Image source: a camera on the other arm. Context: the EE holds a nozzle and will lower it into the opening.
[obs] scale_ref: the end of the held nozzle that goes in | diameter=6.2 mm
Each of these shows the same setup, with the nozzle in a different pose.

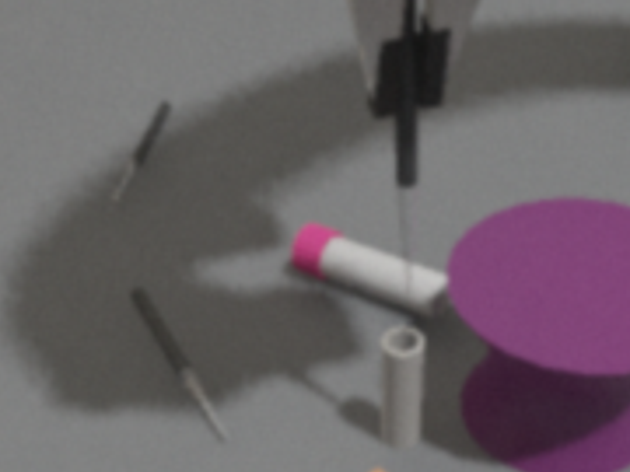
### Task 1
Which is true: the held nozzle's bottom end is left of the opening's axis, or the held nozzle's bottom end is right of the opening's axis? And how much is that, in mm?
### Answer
right, 1.5 mm
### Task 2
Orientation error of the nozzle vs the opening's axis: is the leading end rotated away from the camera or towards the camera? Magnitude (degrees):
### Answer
towards, 4 deg
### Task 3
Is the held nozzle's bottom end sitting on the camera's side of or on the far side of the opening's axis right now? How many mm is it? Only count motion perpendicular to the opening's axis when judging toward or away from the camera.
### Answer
camera's side, 2.1 mm

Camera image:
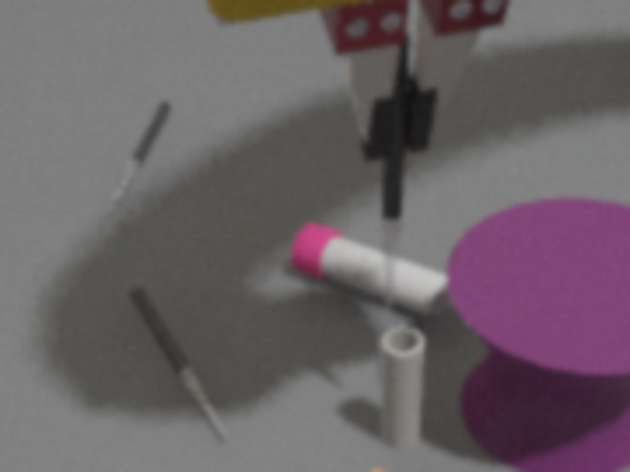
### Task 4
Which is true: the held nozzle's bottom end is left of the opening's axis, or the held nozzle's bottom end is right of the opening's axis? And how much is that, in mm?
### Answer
left, 4.9 mm
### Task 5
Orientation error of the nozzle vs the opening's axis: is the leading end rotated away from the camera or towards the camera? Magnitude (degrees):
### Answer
towards, 2 deg
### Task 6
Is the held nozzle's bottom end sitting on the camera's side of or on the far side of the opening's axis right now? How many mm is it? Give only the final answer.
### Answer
far side, 11.5 mm

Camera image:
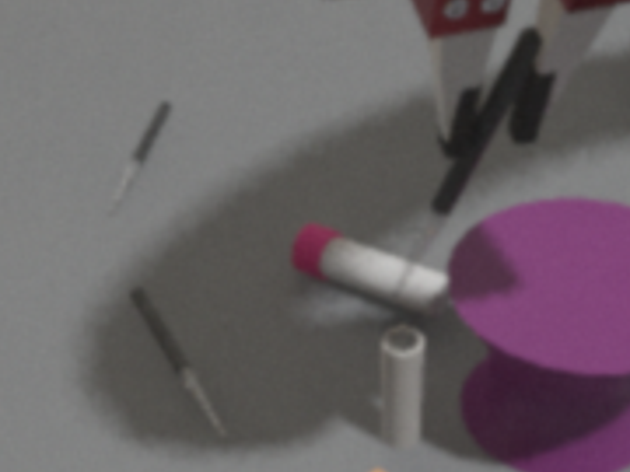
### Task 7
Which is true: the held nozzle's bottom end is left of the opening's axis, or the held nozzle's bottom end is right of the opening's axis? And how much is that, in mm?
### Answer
left, 3.5 mm
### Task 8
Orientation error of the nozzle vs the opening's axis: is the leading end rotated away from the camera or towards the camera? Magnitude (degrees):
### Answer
away, 5 deg
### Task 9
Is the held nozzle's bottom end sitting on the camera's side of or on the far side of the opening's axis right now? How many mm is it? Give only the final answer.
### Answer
far side, 1.2 mm

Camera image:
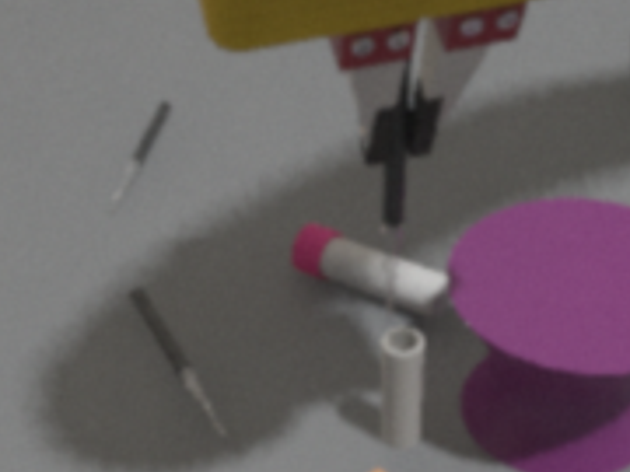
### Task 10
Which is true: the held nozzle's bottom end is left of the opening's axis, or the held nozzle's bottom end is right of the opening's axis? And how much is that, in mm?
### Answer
left, 4.7 mm
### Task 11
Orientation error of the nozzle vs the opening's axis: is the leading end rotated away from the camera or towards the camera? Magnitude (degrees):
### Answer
towards, 4 deg
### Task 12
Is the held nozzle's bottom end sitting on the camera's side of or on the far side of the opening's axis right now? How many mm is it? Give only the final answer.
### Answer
far side, 0.3 mm

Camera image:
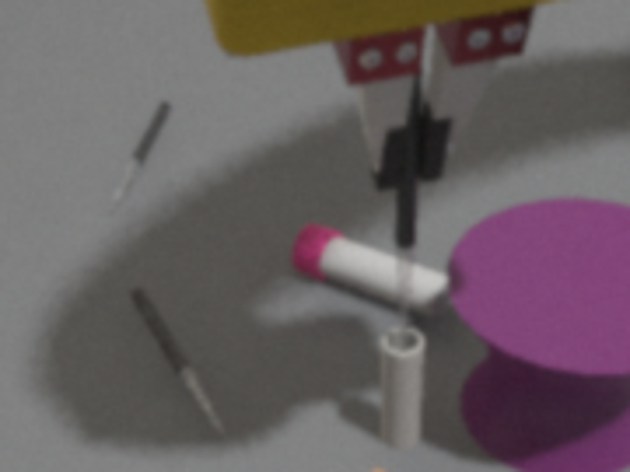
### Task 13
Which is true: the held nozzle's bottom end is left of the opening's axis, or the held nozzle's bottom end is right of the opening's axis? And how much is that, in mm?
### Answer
0.0 mm
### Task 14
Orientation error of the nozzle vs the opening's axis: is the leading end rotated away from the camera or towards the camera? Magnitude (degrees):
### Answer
0 deg
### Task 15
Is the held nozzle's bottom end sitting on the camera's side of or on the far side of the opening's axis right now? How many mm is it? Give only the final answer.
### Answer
0.0 mm

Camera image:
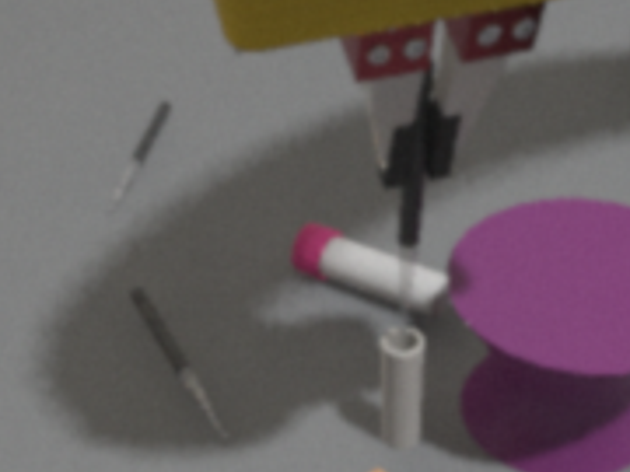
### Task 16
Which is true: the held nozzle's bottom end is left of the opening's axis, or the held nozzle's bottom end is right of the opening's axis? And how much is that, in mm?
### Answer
left, 0.6 mm
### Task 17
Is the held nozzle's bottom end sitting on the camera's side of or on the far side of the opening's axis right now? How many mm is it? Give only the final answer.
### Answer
camera's side, 1.3 mm

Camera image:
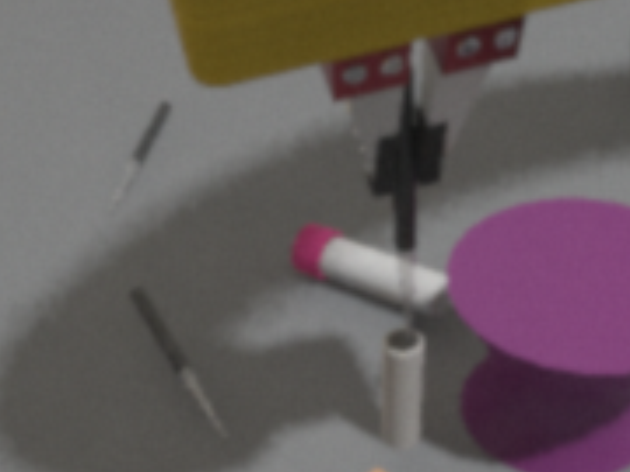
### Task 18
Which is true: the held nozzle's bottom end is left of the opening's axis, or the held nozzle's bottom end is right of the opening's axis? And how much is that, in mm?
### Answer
right, 1.8 mm
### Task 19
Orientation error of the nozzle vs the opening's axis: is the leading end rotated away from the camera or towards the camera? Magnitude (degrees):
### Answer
away, 3 deg
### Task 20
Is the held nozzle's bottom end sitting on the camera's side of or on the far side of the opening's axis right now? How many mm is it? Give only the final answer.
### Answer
camera's side, 4.7 mm

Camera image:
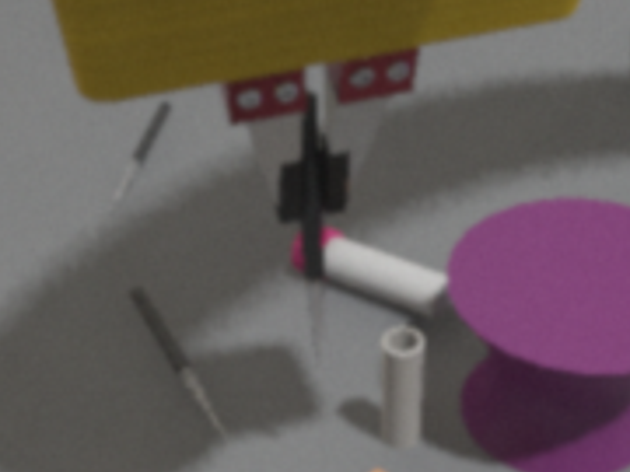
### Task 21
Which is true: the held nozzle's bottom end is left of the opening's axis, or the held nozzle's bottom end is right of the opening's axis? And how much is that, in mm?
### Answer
left, 26.3 mm
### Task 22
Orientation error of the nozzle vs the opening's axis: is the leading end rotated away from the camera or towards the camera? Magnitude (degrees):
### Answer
0 deg
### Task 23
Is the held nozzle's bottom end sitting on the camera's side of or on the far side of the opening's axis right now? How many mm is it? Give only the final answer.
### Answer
camera's side, 12.9 mm
